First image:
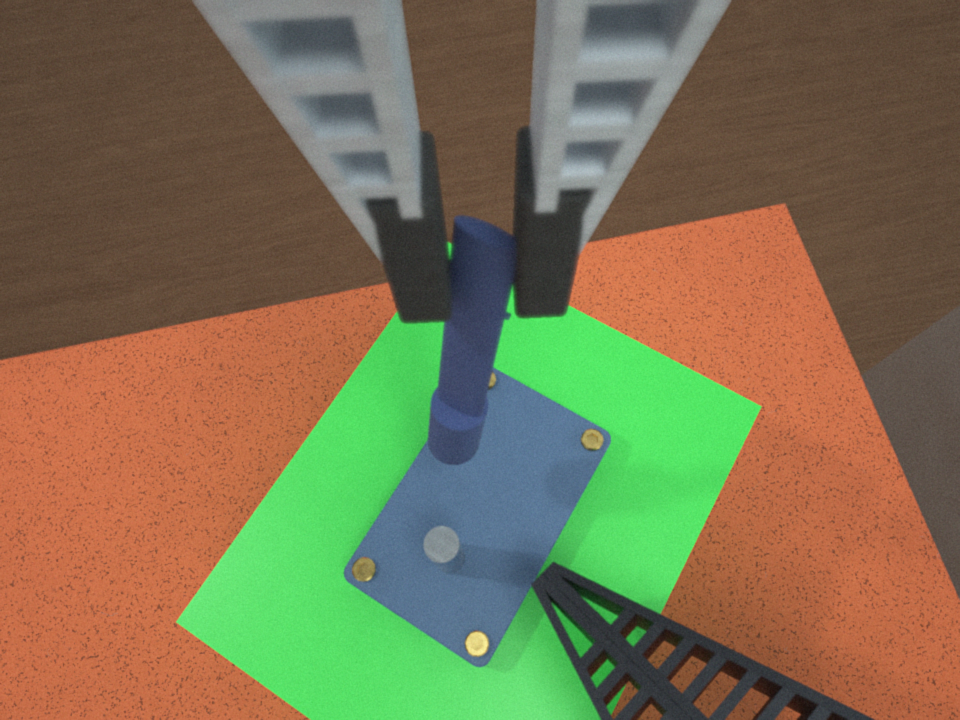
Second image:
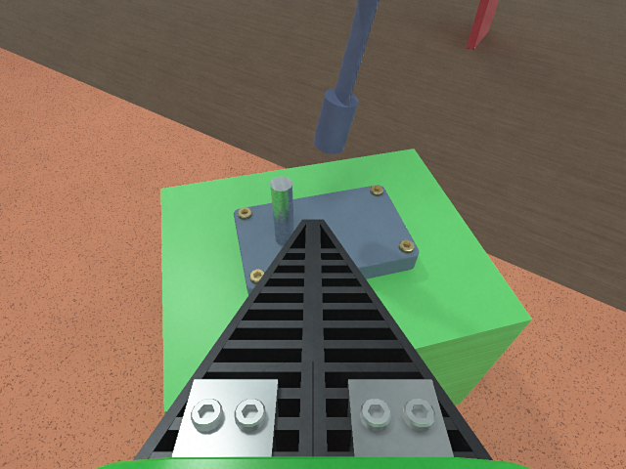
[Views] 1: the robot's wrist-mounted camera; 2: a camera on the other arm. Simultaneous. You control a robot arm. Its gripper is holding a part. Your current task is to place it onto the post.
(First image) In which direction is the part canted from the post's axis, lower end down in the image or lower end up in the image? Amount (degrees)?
down, 8°

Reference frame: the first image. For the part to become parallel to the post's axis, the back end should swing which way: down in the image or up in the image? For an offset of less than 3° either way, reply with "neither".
down

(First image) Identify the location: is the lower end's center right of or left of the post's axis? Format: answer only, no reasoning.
right

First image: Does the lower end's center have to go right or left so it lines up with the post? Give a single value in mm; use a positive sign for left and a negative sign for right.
3.2

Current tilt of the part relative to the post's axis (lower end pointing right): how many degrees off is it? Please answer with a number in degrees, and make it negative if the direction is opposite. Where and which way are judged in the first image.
-7

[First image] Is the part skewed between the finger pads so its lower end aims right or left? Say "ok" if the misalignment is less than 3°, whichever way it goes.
left

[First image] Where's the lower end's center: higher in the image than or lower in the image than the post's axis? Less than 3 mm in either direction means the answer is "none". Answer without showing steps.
higher

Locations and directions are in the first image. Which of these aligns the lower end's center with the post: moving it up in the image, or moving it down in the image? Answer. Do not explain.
down
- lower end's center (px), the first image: (453, 441)
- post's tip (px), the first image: (441, 544)
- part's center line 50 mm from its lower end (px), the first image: (470, 338)
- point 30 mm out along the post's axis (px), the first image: (430, 527)
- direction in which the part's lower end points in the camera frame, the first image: [-0.10, 0.49, 0.87]
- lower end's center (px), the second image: (328, 144)
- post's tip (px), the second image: (281, 183)
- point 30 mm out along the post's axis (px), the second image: (276, 119)
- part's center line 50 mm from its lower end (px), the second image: (363, 18)
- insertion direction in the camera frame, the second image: [-0.01, 0.66, 0.75]
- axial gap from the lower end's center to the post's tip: 8.1 mm
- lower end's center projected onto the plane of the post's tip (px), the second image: (328, 160)
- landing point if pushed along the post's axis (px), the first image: (455, 448)
